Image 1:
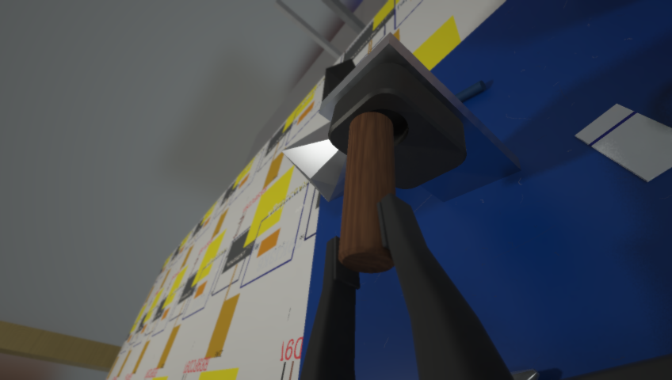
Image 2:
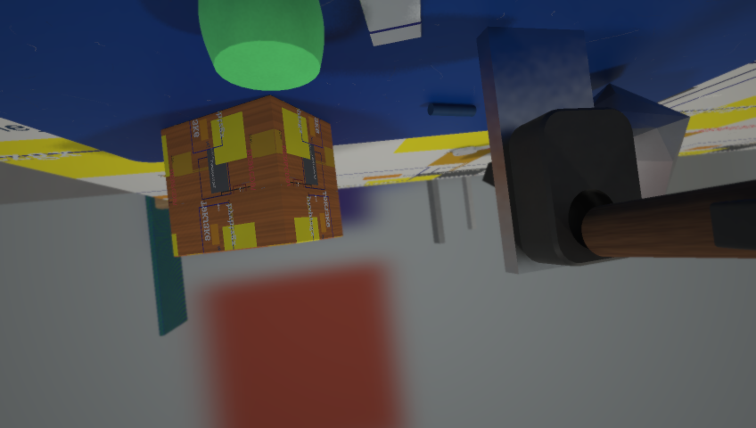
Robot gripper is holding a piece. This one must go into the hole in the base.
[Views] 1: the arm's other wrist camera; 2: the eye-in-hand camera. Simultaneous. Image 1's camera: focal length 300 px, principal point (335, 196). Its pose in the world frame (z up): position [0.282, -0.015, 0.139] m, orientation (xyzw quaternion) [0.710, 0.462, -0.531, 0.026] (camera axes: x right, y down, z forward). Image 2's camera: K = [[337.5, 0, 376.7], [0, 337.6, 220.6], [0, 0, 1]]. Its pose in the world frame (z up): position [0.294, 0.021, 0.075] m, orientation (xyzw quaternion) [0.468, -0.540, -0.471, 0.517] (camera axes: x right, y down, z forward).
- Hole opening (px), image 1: (382, 129)
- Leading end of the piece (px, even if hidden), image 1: (371, 127)
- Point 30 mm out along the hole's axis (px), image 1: (376, 186)
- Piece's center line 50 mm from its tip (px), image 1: (368, 232)
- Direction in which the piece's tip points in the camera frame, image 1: [0.09, -0.81, 0.58]
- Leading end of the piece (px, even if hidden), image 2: (601, 231)
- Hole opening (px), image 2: (593, 219)
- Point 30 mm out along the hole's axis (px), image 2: (688, 213)
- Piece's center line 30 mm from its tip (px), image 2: (693, 224)
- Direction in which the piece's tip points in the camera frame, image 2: [-0.18, 0.09, 0.98]
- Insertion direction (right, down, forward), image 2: [-0.24, 0.05, 0.97]
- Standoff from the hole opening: 0.0007 m
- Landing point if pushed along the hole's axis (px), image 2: (599, 231)
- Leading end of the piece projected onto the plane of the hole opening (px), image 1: (371, 126)
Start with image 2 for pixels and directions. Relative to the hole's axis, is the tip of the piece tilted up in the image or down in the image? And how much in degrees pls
Down, 2.7 deg
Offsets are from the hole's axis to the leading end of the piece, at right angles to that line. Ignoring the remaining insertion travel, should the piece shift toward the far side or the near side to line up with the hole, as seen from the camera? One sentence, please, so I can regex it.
It should shift toward the near side.
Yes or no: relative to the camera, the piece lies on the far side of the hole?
Yes
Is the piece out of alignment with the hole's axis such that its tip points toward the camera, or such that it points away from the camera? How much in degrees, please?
Away, 3.4 deg
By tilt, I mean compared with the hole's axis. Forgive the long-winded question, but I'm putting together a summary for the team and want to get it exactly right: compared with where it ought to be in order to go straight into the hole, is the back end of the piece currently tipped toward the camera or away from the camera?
Toward
